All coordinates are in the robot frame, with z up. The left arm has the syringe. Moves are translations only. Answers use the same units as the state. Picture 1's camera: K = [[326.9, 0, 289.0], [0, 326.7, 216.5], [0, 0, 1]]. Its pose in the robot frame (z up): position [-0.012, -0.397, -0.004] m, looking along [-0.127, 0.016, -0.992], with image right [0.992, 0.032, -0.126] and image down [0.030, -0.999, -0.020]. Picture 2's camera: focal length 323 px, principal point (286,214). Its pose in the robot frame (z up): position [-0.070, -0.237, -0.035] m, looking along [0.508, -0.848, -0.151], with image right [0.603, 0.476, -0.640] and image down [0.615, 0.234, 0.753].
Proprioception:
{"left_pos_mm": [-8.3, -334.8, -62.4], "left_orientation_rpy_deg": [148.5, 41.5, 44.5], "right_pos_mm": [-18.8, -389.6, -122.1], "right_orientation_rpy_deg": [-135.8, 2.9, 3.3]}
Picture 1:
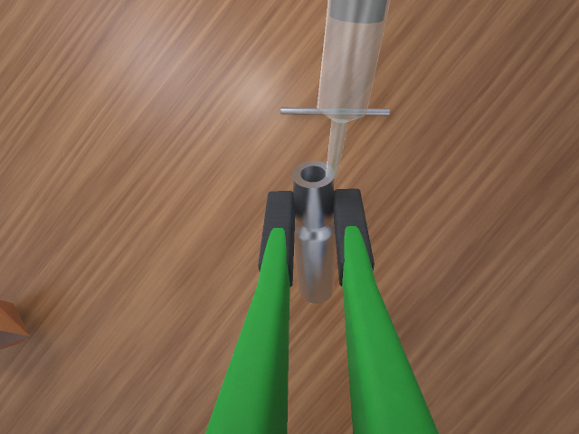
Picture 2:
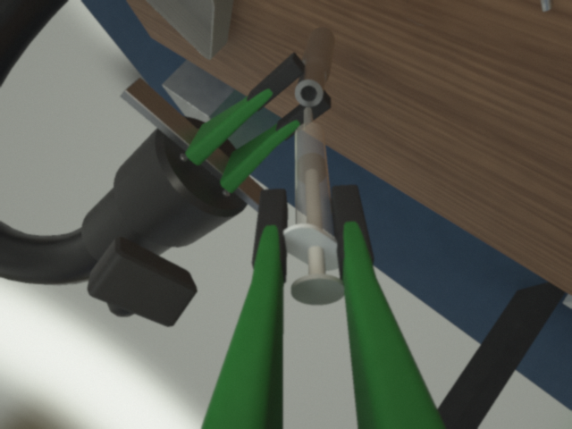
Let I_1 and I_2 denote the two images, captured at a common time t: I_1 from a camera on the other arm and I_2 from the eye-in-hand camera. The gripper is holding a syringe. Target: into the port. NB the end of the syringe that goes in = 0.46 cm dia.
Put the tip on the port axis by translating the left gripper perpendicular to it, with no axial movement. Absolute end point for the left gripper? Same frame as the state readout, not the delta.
[-14.4, -331.7, -65.2]

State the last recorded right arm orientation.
[-135.8, 2.9, 3.3]
